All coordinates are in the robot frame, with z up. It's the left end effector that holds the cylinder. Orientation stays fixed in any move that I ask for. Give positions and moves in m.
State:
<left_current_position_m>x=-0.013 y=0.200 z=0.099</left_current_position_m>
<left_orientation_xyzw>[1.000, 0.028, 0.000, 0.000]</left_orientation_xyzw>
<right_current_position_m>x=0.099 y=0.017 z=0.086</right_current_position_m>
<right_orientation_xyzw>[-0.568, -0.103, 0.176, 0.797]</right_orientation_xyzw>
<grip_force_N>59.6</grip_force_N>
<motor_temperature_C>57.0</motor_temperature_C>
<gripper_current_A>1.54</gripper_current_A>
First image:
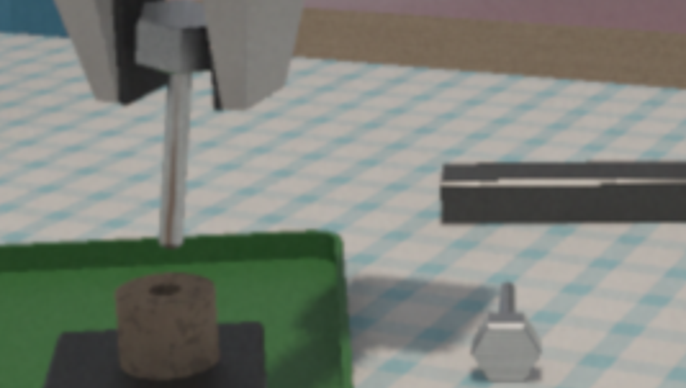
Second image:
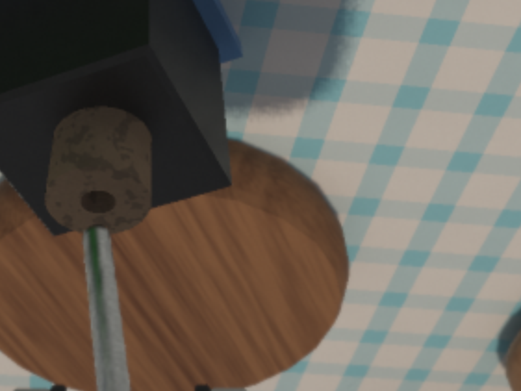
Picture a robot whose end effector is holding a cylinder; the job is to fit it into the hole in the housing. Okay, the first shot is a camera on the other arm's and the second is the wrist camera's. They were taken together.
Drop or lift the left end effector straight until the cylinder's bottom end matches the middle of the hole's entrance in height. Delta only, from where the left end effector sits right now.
x=0.000 y=0.000 z=-0.007
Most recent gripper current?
1.54 A
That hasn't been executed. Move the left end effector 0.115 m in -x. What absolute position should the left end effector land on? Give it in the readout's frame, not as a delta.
x=-0.128 y=0.200 z=0.099
